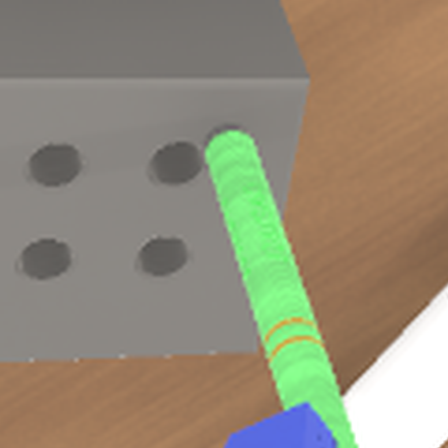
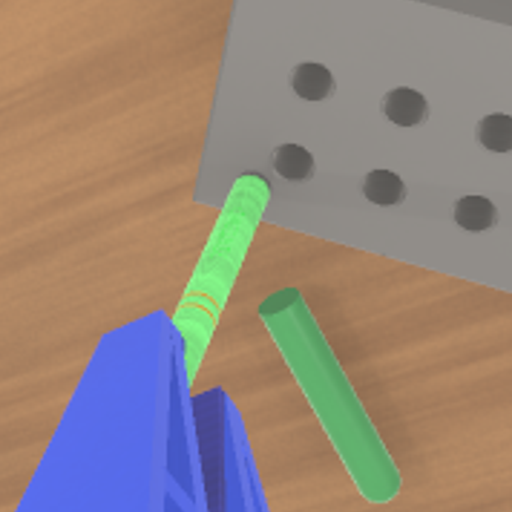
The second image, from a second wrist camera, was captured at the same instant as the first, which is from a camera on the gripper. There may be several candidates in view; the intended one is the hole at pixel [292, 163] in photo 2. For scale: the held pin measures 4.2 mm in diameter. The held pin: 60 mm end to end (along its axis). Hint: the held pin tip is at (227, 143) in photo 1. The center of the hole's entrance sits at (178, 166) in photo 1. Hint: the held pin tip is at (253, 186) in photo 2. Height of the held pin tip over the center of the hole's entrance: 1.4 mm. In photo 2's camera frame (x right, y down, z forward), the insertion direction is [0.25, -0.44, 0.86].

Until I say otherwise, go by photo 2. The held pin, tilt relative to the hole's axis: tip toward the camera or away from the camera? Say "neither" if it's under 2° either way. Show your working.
Tip at (253, 186)
20 mm back along its center line: (210, 284)
If it were straight, that would be at (211, 282)
The difference has a component of 2.7 px away from the camera
At about 8.07 px/mm, that's 2.7 / 8.07 = 0.3 mm
Its tail end leans asin(0.3 / 20) = 1° that way, so its tip points toward the camera
Answer: neither
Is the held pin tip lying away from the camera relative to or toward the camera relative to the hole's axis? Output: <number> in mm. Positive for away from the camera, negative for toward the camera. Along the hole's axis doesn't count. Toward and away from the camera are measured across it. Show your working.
Photo 2: tip at (253, 186), hole at (292, 163)
Photo 1: tip at (227, 143), hole at (178, 166)
Let g be the gap along the axis, d the offset away from photo 2's camera, and s the offset to the right in photo 2
s ≈ -3.0 mm
In photo 2 it looks 4.1 mm out along the axis: 0.51 g + 0.86 d + 0.02 s = 4.1
In photo 1 it looks -0.7 mm out along the axis: 0.64 g - 0.68 d - 0.35 s = -0.7
Solving: g = 1.5 mm, d = 4.0 mm
Answer: +4.0
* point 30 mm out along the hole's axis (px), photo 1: (248, 418)
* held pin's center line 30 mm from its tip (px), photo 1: (308, 390)
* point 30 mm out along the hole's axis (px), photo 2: (232, 312)
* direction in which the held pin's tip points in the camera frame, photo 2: [0.25, -0.45, 0.86]
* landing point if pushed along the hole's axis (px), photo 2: (255, 181)
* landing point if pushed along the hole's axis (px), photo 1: (224, 133)
